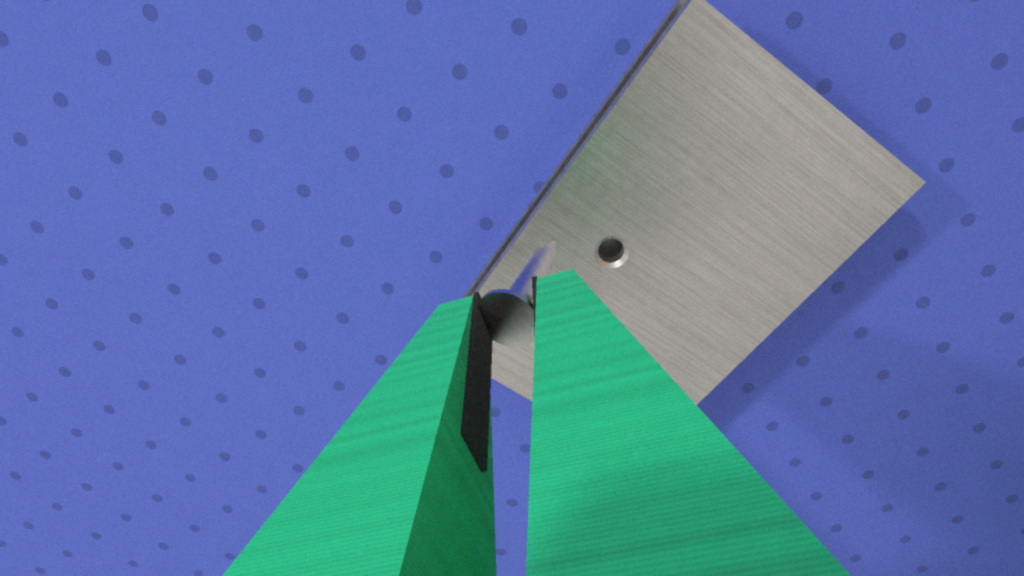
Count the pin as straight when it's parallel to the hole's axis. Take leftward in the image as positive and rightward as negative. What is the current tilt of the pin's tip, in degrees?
-19°

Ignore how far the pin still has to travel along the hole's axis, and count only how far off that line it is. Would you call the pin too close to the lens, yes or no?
Yes

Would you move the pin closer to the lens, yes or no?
No

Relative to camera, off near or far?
Near

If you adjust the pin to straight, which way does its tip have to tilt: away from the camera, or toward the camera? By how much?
Away from the camera, 5 degrees

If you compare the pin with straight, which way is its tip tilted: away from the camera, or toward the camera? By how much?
Toward the camera, 5 degrees

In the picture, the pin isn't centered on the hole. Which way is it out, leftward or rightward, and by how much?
Leftward, 11 mm

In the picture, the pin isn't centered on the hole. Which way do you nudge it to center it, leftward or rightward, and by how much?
Rightward, 11 mm
